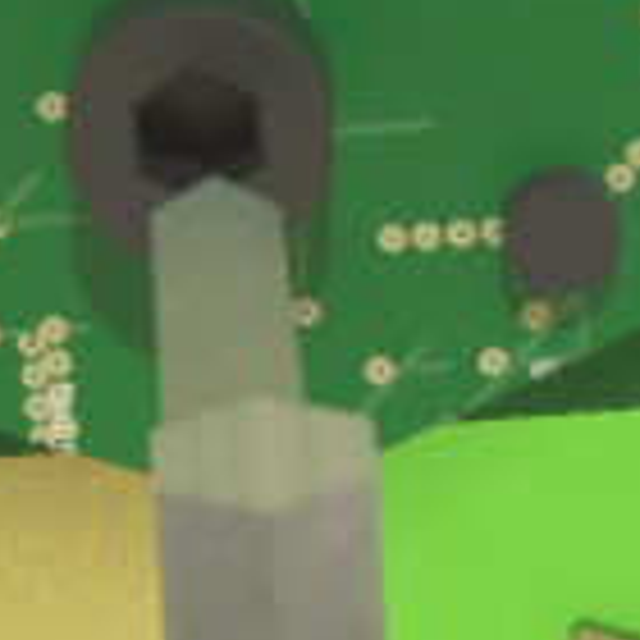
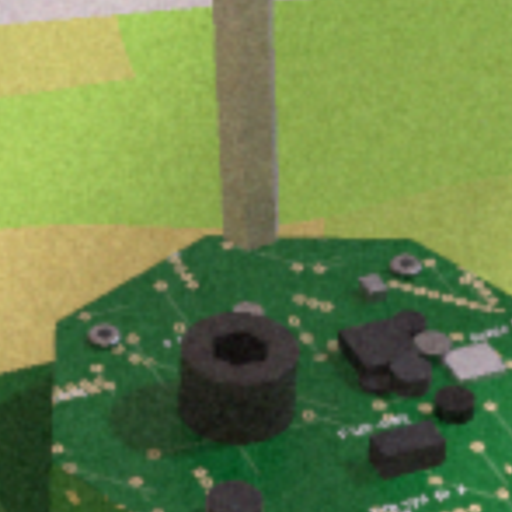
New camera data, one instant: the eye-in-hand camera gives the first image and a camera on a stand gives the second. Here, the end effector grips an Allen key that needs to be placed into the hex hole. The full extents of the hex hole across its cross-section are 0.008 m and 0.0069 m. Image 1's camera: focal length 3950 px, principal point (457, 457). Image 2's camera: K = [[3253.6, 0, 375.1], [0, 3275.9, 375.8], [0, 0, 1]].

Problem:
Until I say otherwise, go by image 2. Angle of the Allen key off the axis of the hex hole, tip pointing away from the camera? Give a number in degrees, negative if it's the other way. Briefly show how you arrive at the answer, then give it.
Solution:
If it were straight, the Allen key would be seen about 55° from end-on
It's seen about 50° from end-on
Its rear end leans 55 - 50 = 5° closer to the camera, so its tip points farther from the camera
Answer: 5
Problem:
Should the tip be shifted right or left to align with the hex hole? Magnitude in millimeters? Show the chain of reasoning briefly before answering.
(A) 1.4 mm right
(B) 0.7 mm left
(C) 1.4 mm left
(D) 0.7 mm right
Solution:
Tip at (251, 233), hex hole at (239, 345)
Gap along the axis ≈ 18.8 mm
Pushed straight in, it lands at (244, 352)
Its miss has a component of 5.4 px right
Scale that way ≈ 7.72 px/mm
Offset = 5.4 / 7.72 = 0.7 mm
Answer: B
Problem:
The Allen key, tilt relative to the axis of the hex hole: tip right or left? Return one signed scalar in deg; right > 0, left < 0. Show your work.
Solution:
Tip at (251, 233)
30 mm back along its center line: (244, 41)
If it were straight, that would be at (262, 28)
The difference has a component of 17.9 px left
At about 8.34 px/mm, that's 17.9 / 8.34 = 2.1 mm
Its rear end leans asin(2.1 / 30) = 4° that way, so its tip points right
Answer: 4
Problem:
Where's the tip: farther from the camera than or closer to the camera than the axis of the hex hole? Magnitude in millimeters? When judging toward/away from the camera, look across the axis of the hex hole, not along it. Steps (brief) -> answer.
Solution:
Image 2: tip at (251, 233), hex hole at (239, 345)
Image 1: tip at (216, 240), hex hole at (197, 142)
Let g be the gap along the axis, d the offset away from image 2's camera, and s the offset to the right in image 2
s ≈ 0.7 mm
In image 2 it looks 14.1 mm out along the axis: 0.8 g + 0.61 d = 14.1
In image 1 it looks 1.5 mm across the axis (right is positive): -0.96 d + 0.27 s = 1.5
Solving: g = 18.7 mm, d = -1.4 mm
Answer: Closer, 1.4 mm
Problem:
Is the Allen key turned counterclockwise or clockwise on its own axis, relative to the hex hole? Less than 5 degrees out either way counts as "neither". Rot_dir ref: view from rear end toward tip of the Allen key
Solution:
neither
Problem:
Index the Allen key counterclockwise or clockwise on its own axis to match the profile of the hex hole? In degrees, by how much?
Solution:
Counterclockwise, 2 degrees
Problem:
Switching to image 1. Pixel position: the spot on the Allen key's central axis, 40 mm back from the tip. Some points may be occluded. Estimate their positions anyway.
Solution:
(249, 608)
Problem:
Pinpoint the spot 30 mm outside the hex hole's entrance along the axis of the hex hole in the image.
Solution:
(180, 311)
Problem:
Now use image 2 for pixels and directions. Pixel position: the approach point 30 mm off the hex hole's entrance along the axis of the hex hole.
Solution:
(250, 152)
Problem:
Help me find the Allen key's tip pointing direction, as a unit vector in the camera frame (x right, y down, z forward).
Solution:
[0.00, 0.73, 0.68]
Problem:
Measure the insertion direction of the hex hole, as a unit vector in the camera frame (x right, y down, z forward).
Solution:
[-0.07, 0.79, 0.61]
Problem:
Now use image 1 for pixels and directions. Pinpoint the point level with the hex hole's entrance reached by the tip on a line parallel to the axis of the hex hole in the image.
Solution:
(224, 139)
